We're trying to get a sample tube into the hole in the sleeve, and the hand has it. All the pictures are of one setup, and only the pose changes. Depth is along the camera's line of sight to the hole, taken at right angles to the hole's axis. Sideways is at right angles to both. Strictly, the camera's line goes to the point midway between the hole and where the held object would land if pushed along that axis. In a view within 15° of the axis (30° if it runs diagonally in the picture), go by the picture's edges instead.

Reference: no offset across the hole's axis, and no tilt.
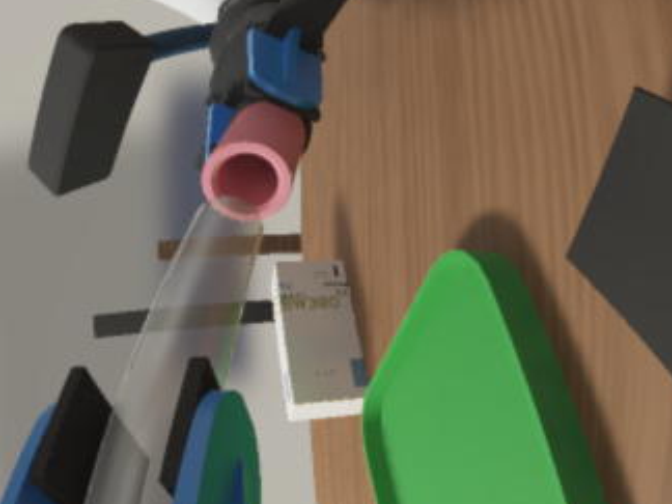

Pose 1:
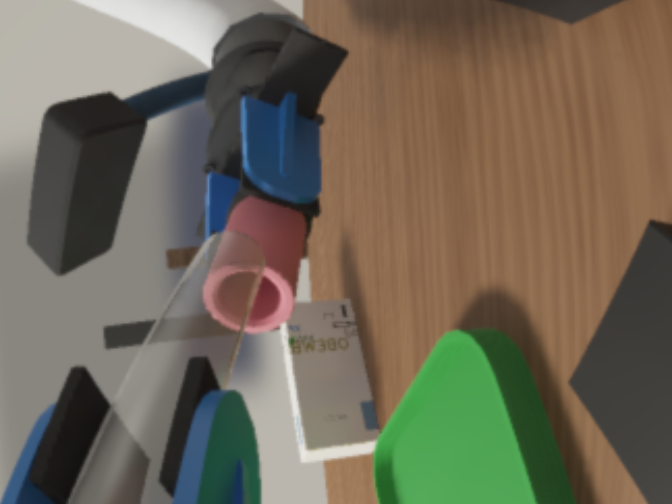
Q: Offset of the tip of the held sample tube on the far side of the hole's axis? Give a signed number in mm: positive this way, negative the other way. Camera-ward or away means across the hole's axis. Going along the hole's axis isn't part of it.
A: -11
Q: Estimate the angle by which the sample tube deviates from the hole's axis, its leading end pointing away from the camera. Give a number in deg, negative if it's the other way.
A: +10

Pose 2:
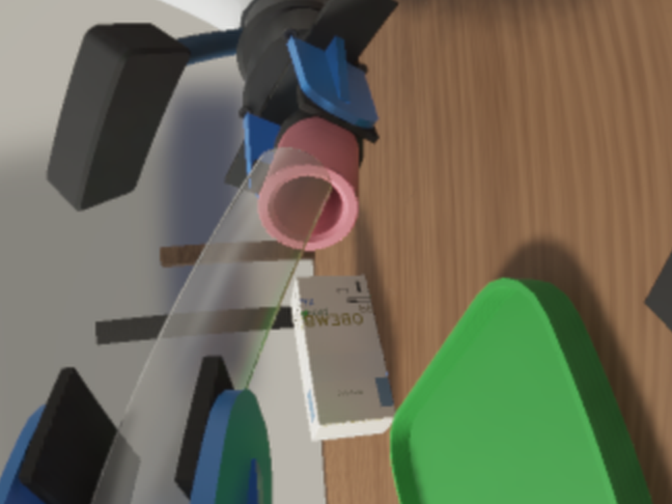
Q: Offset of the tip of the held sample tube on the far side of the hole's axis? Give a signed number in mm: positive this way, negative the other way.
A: -13
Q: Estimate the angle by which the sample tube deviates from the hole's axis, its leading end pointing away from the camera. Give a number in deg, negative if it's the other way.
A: -19

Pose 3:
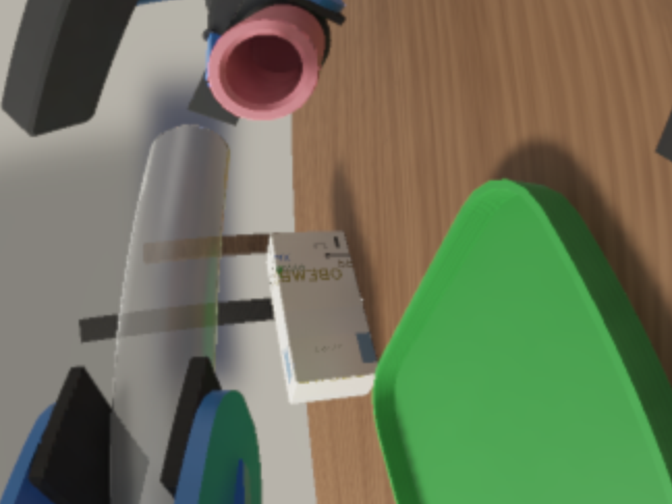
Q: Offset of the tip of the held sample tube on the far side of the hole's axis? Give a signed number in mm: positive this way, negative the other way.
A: +15
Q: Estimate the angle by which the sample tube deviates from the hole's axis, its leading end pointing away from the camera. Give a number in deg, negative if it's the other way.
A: -17

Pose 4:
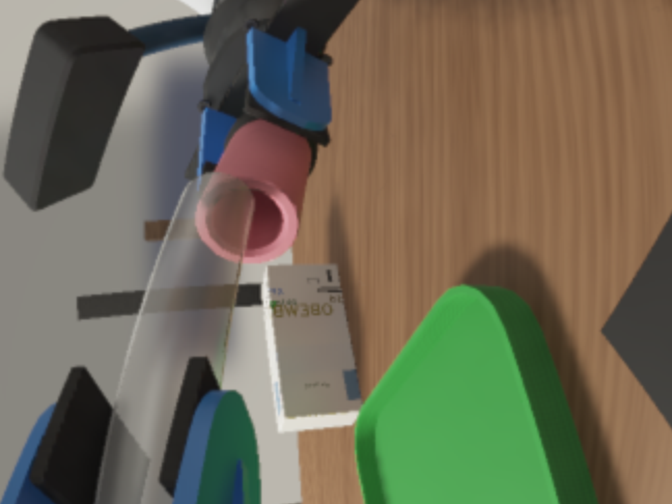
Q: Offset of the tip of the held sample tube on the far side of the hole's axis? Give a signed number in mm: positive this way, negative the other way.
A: -4
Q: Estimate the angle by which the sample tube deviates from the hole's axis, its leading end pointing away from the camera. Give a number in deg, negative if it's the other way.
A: -4

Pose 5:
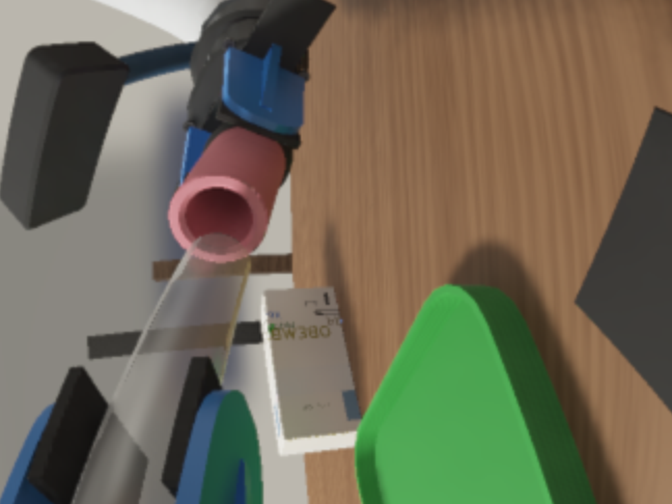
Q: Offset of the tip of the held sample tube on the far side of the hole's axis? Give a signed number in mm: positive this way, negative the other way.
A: +7
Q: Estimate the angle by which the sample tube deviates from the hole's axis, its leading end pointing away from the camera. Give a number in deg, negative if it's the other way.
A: +9

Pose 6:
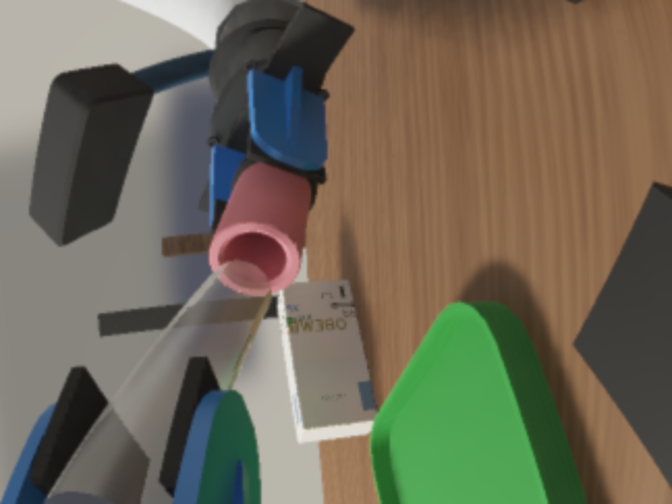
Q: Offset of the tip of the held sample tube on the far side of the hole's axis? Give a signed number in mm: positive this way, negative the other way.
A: +1
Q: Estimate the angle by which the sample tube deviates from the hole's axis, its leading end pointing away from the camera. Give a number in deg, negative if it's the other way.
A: +19

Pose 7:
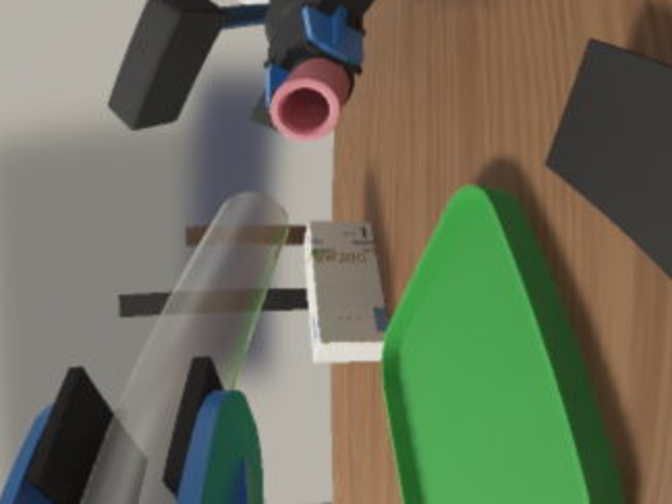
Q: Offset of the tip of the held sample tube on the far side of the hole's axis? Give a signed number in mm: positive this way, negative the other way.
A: +2
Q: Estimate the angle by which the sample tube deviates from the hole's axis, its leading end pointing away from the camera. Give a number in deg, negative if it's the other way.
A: -2
